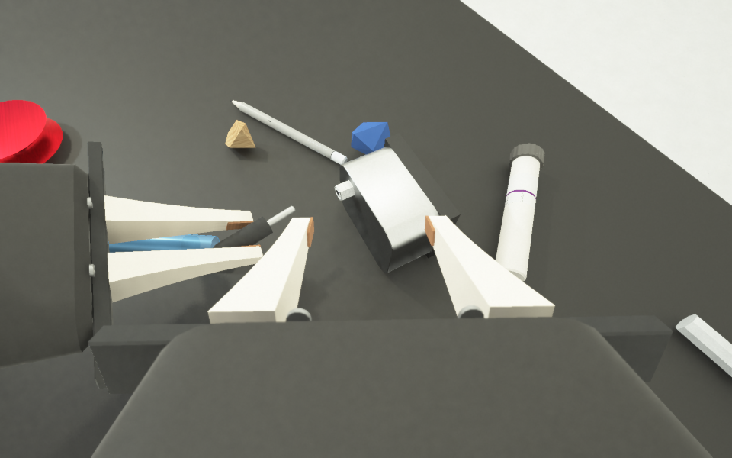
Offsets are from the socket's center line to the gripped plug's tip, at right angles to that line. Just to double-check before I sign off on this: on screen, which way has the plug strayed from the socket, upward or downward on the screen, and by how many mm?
Upward, 2 mm

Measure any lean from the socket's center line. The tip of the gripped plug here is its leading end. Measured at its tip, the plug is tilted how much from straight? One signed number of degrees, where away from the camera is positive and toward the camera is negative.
+8°

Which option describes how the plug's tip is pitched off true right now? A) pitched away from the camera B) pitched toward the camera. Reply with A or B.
A

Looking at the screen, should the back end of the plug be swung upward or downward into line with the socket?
upward
